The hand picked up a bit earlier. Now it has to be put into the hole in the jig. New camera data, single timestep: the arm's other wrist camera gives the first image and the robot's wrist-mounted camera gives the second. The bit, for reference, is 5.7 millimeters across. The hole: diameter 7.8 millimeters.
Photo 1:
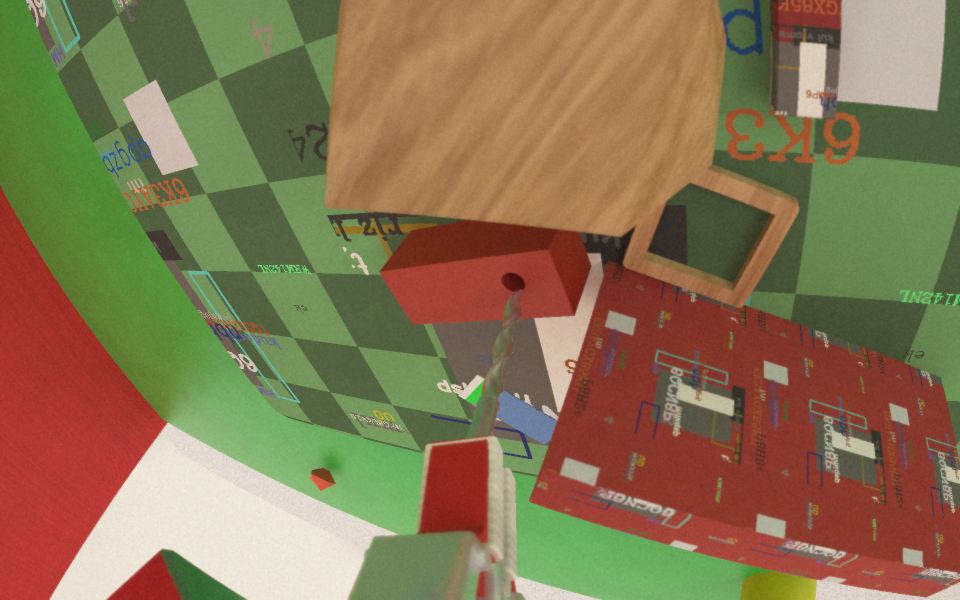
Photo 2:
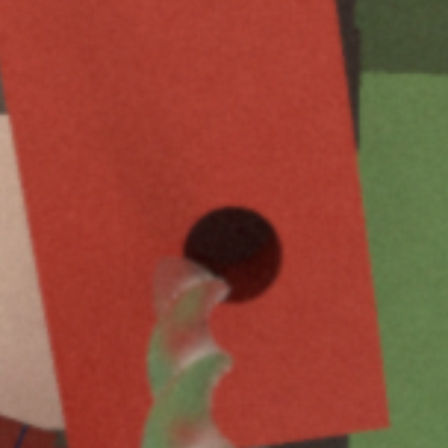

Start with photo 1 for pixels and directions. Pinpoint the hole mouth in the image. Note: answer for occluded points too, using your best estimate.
(513, 282)
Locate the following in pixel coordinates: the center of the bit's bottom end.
(517, 295)
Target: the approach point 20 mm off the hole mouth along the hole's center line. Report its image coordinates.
(490, 327)
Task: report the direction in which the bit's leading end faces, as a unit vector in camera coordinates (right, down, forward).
[0.22, -0.67, 0.71]
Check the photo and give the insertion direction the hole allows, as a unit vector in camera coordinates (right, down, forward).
[0.36, -0.67, 0.65]
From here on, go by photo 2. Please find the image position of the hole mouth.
(232, 255)
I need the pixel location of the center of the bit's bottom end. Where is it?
(190, 279)
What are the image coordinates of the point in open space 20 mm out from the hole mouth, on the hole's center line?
(239, 307)
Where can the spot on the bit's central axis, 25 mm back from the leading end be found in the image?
(190, 413)
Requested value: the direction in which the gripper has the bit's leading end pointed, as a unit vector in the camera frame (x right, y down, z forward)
[0.01, -0.49, 0.87]
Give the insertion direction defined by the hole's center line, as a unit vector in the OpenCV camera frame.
[0.02, -0.36, 0.93]
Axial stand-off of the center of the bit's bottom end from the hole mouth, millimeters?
2.3 mm
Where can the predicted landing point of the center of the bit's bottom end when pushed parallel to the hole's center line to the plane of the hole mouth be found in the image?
(190, 273)
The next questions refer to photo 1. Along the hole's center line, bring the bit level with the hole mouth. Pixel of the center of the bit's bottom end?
(519, 290)
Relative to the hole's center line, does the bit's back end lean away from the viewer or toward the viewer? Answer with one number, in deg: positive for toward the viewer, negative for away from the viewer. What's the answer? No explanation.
5
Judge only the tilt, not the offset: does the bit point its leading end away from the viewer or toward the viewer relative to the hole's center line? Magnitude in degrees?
Away, 5 deg
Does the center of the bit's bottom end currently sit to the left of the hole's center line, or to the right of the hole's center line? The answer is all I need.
Right
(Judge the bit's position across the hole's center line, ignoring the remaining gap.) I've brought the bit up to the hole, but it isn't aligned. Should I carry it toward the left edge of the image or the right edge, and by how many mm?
The left edge, 3.0 mm
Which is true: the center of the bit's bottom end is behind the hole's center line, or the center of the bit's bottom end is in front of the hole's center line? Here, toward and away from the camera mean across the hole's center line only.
Behind
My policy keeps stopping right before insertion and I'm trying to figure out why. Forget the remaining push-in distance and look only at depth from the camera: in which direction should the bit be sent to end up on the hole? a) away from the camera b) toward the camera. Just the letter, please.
b
